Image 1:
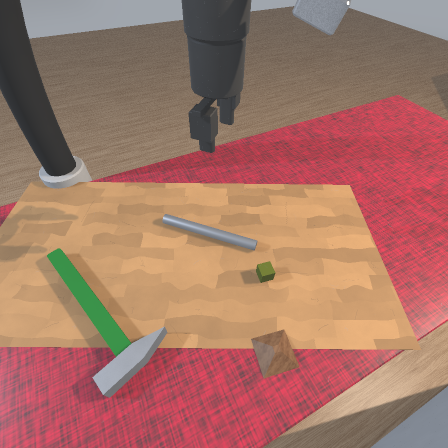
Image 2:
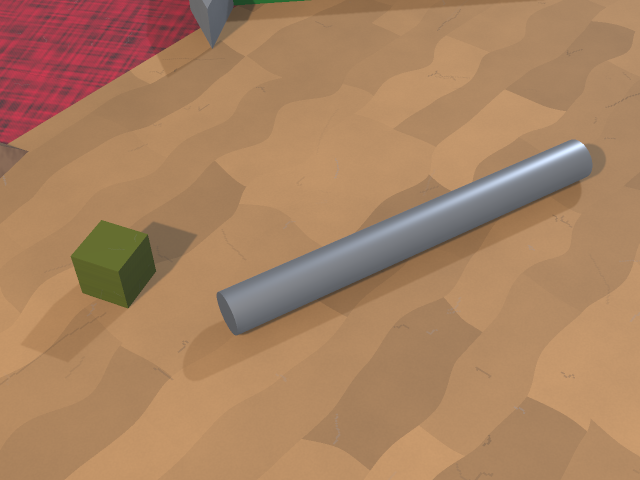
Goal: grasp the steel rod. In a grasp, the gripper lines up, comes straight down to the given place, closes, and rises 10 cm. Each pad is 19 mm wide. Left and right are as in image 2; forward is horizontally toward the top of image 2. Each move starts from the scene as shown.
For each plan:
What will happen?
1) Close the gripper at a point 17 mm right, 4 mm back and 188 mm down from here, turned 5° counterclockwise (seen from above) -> A finger hits the steel rod on the way in.
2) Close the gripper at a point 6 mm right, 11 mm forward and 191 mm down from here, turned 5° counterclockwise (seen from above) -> It's held firmly, and lifts cleanly.
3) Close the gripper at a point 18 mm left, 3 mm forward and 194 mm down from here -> It's held firmly, and lifts cleanly.
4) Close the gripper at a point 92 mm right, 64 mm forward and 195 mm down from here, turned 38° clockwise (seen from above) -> A finger catches its edge, and pushes it aside.
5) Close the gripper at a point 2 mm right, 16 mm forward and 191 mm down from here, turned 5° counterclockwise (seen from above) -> It's held firmly, and lifts cleanly.
